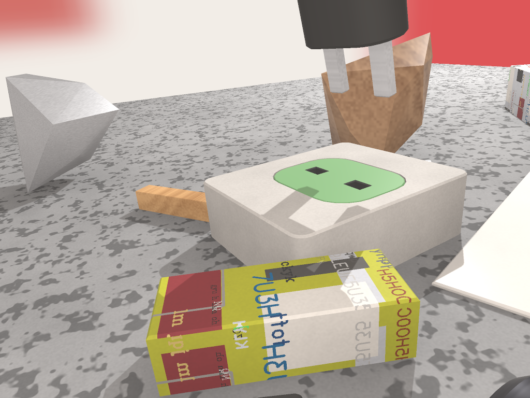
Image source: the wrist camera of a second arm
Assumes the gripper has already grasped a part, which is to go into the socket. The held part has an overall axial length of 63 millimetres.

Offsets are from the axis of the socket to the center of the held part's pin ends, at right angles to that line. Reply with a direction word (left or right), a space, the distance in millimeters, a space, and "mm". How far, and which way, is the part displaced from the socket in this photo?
right 9.3 mm
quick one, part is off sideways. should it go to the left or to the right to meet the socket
to the left
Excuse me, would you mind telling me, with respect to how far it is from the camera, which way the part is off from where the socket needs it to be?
Too far from the camera
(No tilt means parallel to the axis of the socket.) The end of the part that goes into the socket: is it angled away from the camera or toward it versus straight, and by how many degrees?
Away from the camera, 8°
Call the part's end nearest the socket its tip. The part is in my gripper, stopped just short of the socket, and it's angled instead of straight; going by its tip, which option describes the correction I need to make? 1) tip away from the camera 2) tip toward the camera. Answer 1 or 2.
2
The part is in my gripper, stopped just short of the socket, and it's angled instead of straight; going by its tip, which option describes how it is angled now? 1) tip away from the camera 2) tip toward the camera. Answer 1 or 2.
1
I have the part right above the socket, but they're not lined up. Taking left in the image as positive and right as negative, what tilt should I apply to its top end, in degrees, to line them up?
-8°
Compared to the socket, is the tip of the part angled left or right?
Right.
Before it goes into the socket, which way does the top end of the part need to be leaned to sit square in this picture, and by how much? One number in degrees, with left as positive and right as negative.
-8°
